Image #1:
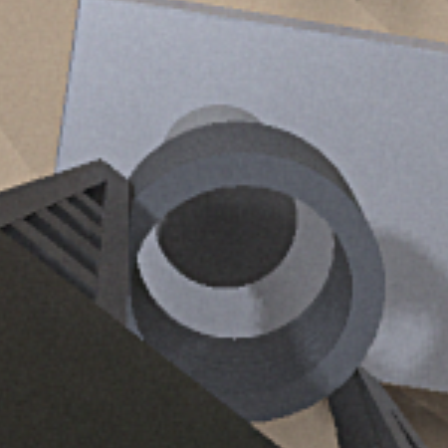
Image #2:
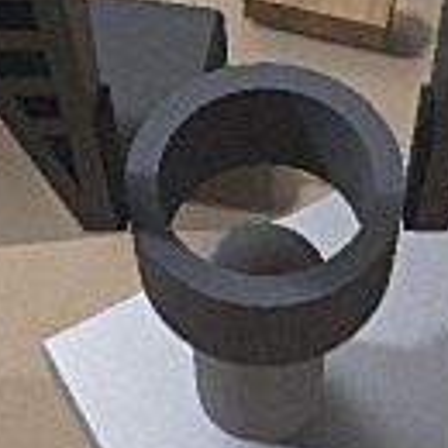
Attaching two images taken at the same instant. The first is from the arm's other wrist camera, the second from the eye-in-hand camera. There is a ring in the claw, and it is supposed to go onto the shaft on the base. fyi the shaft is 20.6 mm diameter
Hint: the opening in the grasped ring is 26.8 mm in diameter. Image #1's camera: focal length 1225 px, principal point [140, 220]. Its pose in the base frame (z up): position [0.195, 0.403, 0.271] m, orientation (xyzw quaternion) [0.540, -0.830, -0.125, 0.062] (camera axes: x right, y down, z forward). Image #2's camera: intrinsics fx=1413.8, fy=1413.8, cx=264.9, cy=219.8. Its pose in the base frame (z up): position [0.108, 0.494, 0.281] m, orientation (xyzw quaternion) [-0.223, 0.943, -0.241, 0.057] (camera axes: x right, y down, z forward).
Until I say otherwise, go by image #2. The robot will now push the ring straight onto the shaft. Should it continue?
Yes. It's lined up and straight, so push it straight on.
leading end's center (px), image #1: [234, 246]
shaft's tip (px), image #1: [225, 221]
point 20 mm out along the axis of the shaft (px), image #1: [230, 263]
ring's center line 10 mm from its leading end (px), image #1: [238, 269]
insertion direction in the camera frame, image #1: [0.03, -0.27, 0.96]
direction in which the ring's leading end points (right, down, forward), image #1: [0.03, -0.28, 0.96]
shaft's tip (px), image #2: [258, 285]
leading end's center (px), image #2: [265, 249]
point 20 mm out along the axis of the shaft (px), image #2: [257, 217]
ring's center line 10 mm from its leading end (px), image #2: [265, 213]
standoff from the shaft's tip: 10.7 mm
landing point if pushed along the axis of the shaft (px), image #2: [265, 284]
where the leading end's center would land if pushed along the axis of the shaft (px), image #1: [231, 224]
